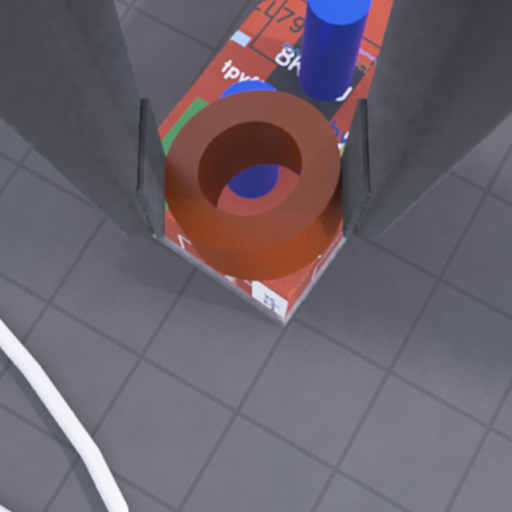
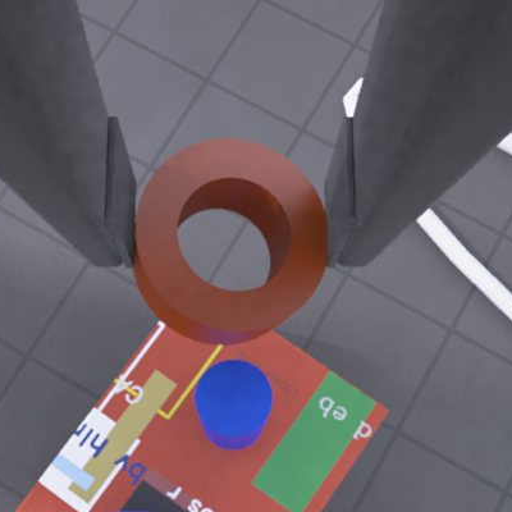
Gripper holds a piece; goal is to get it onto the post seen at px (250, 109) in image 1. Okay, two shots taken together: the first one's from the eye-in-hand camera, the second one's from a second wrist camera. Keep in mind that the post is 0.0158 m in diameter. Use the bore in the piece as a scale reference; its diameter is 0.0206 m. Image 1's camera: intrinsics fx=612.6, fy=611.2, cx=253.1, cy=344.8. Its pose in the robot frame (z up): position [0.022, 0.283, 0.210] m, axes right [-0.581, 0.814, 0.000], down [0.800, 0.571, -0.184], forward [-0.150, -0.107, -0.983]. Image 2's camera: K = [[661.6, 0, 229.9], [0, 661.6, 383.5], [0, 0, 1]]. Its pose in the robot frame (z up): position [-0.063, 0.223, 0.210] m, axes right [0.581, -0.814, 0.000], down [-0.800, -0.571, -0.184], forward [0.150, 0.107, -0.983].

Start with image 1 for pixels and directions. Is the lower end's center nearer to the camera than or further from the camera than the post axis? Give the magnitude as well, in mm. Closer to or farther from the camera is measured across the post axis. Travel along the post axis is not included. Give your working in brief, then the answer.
Lower end at (263, 206), post at (250, 109)
Gap along the axis ≈ 6.4 mm
Pushed straight on, it lands at (262, 217)
Its miss has a component of 107.7 px nearer to the camera
Scale that way ≈ 3.98 px/mm
Offset = 107.7 / 3.98 = 27.1 mm
=> 27.1 mm nearer

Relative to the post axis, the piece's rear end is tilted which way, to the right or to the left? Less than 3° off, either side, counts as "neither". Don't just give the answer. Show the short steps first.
Lower end at (263, 206)
10 mm back along its center line: (254, 182)
If it were straight, that would be at (263, 186)
The difference has a component of 9.2 px to the left
At about 4.94 px/mm, that's 9.2 / 4.94 = 1.9 mm
Its rear end leans asin(1.9 / 10) = 11° that way, so its lower end points to the right
=> Left

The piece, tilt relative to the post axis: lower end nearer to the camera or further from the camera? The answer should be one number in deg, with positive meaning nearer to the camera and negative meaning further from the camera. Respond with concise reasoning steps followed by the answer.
Lower end at (263, 206)
10 mm back along its center line: (254, 182)
If it were straight, that would be at (263, 186)
The difference has a component of 3.7 px further from the camera
At about 4.61 px/mm, that's 3.7 / 4.61 = 0.8 mm
Its rear end leans asin(0.8 / 10) = 5° that way, so its lower end points nearer to the camera
=> 5

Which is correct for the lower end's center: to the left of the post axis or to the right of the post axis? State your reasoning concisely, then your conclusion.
Lower end at (263, 206), post at (250, 109)
Gap along the axis ≈ 6.4 mm
Pushed straight on, it lands at (262, 217)
Its miss has a component of 13.0 px to the right
Scale that way ≈ 4.3 px/mm
Offset = 13.0 / 4.3 = 3.0 mm
=> Right

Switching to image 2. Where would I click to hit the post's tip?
(233, 397)

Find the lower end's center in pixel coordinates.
(220, 259)

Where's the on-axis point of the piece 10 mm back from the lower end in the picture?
(229, 243)

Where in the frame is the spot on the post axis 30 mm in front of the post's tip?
(234, 366)

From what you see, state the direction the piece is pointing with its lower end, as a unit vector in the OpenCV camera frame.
[-0.19, 0.10, 0.98]

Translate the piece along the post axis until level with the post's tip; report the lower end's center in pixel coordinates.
(220, 270)

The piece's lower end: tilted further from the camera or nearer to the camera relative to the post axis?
Further
